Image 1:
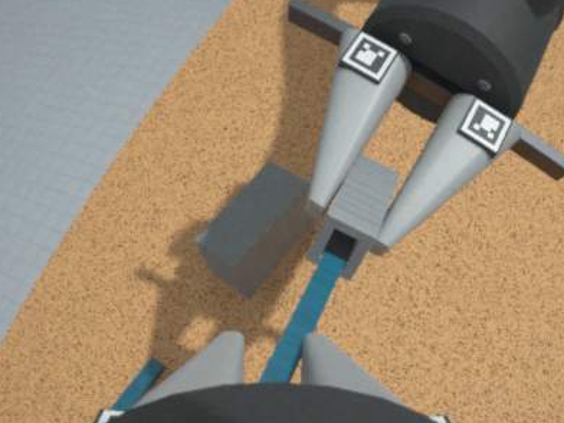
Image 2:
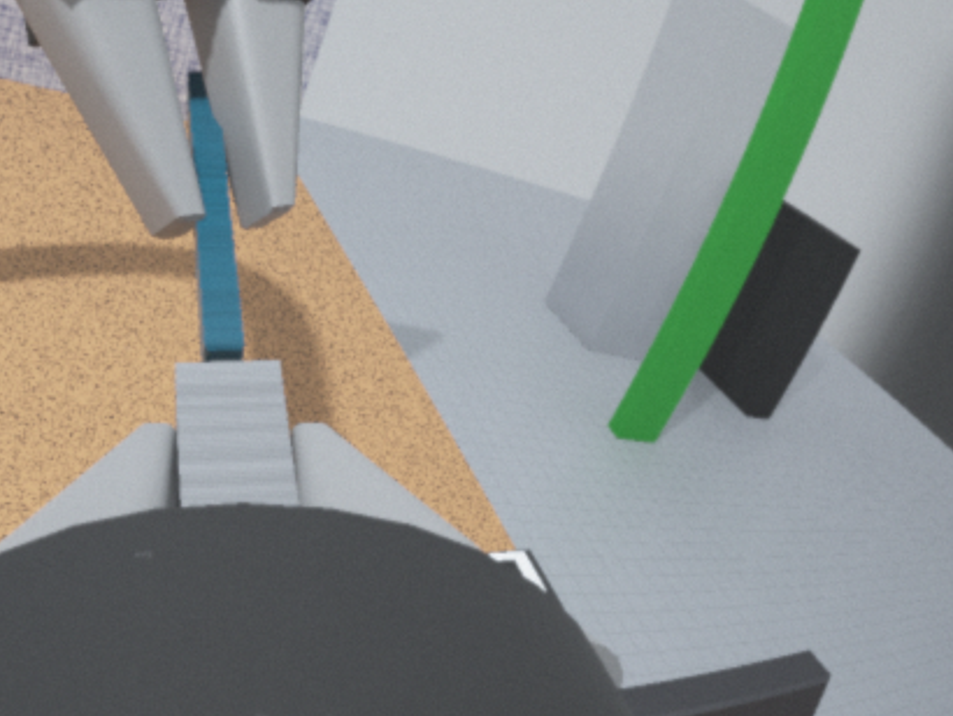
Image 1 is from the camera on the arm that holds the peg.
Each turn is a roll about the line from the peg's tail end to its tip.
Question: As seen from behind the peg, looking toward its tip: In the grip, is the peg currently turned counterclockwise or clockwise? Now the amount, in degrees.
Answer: 15 degrees clockwise
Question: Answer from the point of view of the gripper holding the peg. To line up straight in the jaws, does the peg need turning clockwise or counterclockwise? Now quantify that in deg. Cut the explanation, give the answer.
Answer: 15 degrees counterclockwise
